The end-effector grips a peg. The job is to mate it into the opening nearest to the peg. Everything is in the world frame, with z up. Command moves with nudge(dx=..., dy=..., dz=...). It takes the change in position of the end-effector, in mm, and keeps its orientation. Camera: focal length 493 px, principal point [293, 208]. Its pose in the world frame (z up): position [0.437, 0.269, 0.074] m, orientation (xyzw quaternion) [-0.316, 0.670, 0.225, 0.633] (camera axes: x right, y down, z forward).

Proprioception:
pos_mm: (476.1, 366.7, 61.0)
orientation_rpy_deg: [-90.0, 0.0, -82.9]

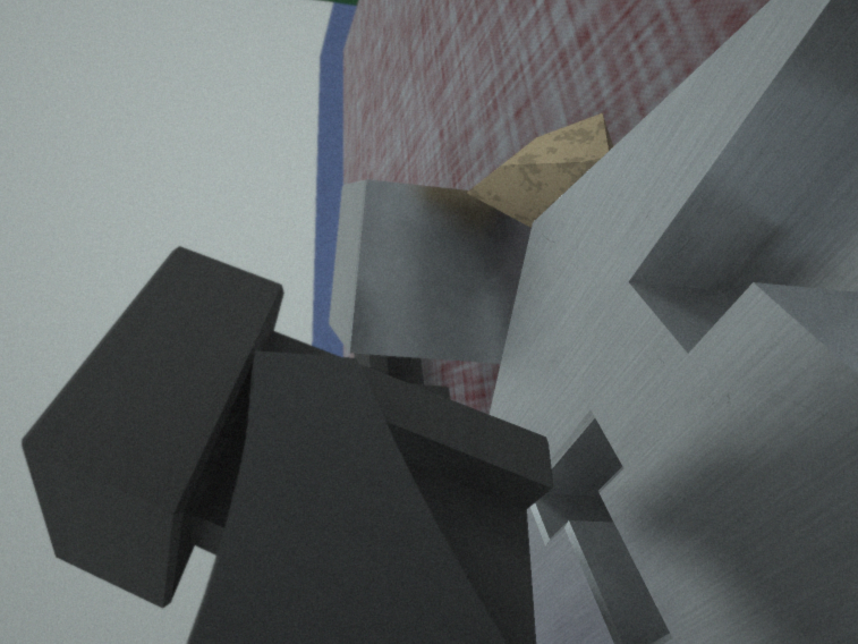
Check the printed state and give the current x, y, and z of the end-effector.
(476.1, 366.7, 61.0)

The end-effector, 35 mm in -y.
nudge(dx=0.0, dy=-35.0, dz=0.0)
